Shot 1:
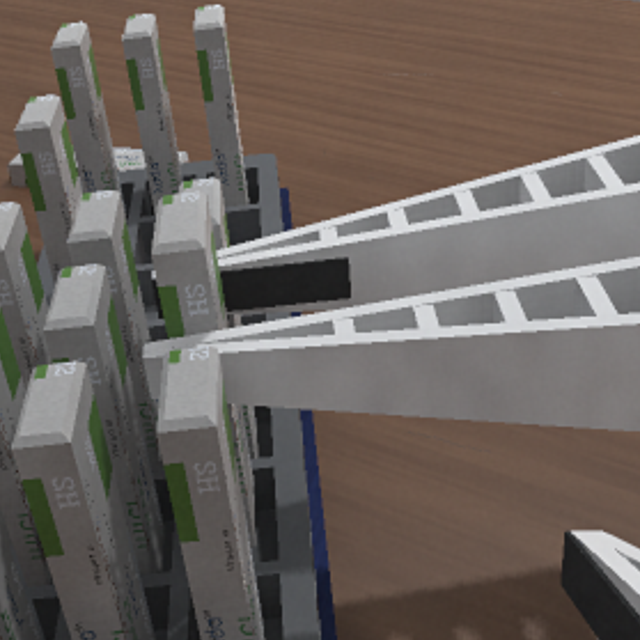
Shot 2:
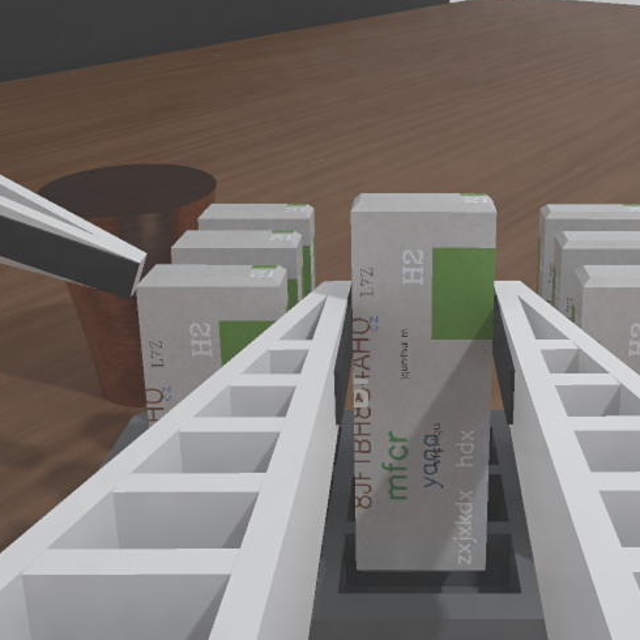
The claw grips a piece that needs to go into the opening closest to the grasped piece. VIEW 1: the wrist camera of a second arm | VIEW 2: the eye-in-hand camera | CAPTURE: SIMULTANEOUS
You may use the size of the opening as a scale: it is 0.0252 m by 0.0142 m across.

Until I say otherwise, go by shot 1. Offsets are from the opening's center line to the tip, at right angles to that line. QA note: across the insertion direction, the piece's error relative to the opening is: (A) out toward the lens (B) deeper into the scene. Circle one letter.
A

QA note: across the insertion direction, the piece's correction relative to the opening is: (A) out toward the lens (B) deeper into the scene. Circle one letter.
B
